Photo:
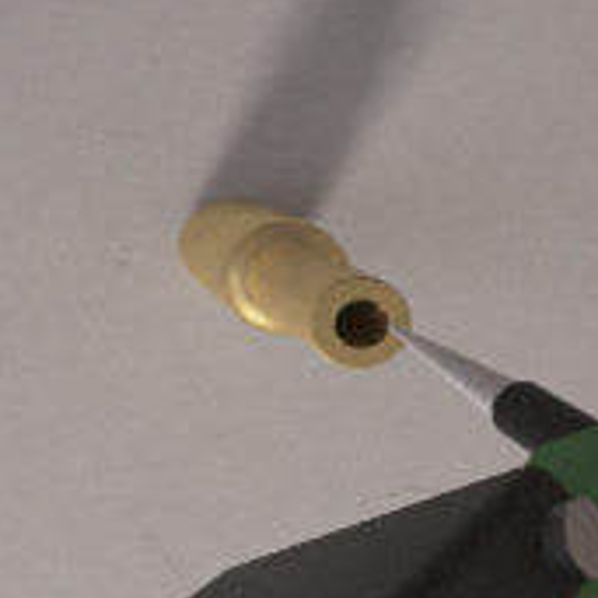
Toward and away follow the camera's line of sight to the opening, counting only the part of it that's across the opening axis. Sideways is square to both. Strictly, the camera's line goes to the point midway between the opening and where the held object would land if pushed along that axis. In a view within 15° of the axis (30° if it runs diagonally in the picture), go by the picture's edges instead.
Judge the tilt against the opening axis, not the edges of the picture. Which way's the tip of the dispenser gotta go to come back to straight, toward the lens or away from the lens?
Away
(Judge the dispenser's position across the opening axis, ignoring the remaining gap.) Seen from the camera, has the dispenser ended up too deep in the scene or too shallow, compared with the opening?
Too deep
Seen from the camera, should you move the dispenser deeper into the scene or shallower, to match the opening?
Shallower
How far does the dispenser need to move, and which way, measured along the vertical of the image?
2.0 mm toward the bottom
